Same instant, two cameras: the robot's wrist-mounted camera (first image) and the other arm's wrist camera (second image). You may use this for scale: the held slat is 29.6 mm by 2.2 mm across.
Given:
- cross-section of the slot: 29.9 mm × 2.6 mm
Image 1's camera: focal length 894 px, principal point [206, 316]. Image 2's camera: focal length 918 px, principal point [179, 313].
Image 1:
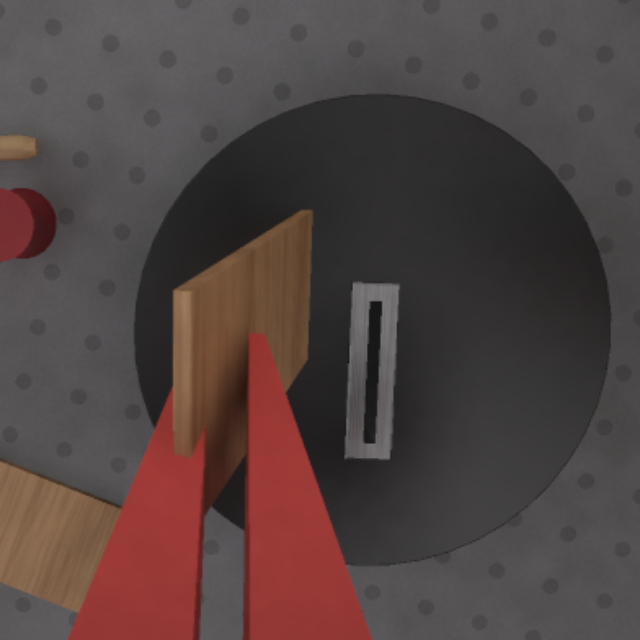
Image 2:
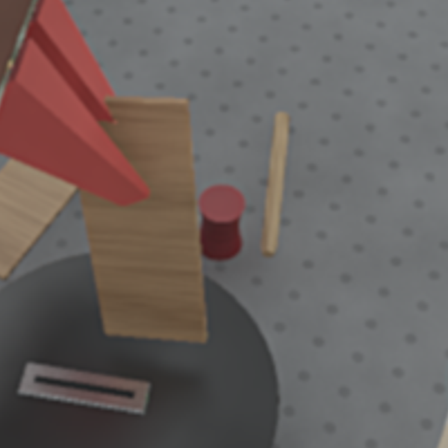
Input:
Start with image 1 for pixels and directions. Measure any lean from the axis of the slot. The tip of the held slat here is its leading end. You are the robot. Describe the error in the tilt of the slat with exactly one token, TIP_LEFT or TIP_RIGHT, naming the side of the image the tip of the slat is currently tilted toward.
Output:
TIP_RIGHT

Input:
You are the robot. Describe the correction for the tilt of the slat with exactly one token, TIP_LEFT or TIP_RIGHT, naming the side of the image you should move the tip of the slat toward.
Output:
TIP_LEFT

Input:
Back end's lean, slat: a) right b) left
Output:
b

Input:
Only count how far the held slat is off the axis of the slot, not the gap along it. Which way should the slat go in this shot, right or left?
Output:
It should go right.

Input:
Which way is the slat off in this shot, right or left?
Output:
It's off to the left.

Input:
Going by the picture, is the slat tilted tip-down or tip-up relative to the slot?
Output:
tip-up

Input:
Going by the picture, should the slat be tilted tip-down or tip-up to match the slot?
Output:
tip-down

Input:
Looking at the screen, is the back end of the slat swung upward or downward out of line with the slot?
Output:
downward

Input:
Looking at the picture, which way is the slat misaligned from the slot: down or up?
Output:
Up

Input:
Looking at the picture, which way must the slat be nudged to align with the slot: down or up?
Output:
Down

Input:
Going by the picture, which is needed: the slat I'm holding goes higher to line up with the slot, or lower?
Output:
lower
